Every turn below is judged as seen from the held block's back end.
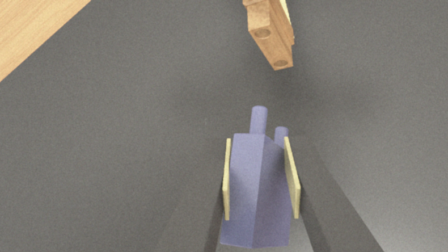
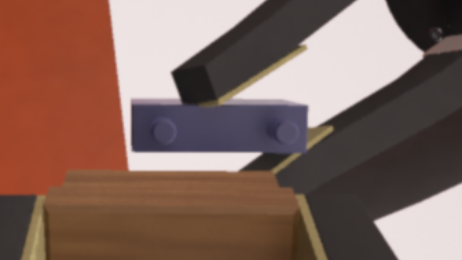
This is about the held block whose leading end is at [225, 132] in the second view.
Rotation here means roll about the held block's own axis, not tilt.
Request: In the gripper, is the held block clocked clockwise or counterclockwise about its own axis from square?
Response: Counterclockwise
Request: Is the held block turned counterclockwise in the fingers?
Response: Yes
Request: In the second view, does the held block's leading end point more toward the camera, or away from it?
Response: Toward
